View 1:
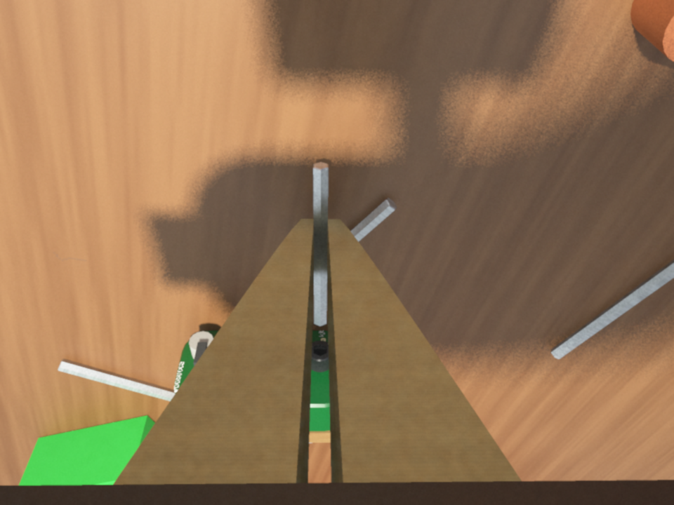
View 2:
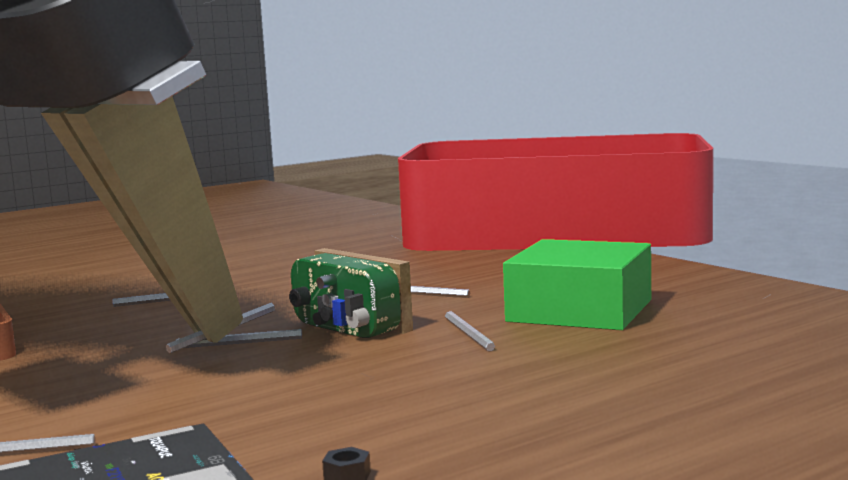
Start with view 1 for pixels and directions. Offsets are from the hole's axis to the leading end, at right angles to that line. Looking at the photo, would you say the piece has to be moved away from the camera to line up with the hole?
No

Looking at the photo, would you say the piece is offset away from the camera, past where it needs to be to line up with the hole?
Yes

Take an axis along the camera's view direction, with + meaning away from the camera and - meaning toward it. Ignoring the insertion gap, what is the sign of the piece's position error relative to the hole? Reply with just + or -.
+

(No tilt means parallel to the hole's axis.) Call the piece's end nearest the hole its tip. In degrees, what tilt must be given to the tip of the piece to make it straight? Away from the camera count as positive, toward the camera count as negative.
+6°
